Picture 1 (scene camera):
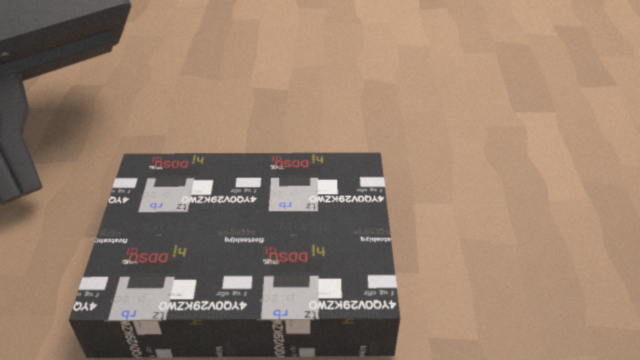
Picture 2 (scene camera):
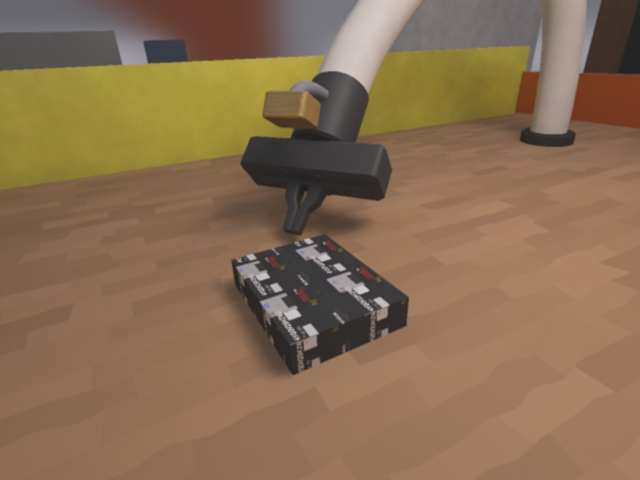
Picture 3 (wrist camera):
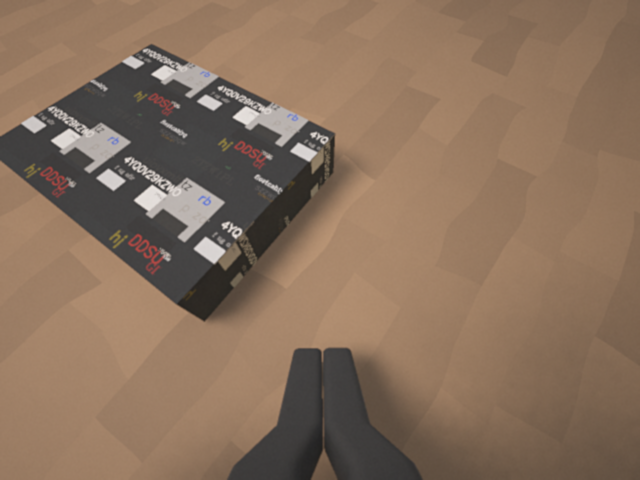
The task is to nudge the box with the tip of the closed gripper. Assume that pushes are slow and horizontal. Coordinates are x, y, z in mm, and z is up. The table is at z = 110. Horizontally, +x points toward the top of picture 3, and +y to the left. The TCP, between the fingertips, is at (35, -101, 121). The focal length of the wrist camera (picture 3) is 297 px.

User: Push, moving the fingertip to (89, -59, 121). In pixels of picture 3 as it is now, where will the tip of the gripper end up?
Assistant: (216, 217)

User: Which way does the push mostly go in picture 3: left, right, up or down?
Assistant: up

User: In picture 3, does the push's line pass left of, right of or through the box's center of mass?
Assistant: Through it

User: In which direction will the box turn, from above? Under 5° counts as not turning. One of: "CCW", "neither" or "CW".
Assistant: neither
